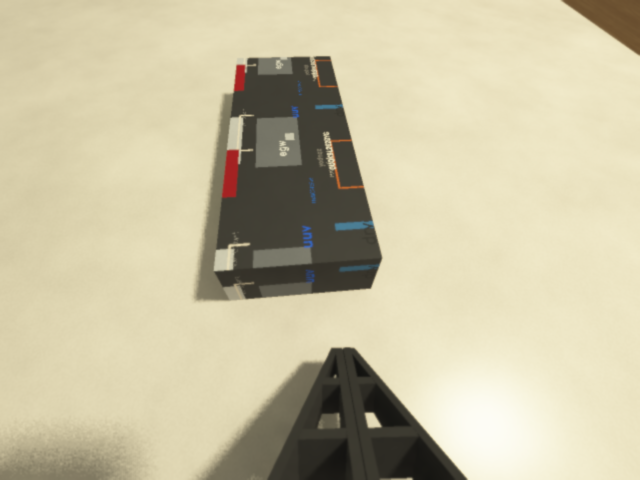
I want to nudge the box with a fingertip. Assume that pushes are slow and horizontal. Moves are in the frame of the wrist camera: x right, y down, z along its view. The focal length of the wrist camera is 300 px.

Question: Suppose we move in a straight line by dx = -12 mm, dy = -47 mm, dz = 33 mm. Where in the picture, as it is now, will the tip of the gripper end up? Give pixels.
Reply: (307, 214)

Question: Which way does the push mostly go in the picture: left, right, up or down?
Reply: up

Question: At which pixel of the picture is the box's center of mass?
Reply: (291, 151)

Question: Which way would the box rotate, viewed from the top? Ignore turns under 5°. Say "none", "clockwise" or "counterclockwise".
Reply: none
